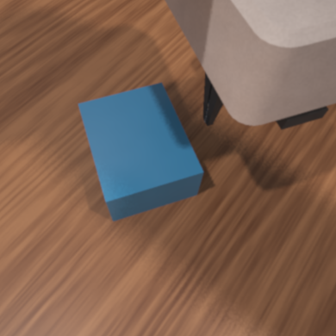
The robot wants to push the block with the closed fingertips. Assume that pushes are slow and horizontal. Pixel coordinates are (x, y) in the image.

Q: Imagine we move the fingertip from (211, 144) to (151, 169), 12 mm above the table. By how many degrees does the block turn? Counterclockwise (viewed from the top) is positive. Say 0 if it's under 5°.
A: -16
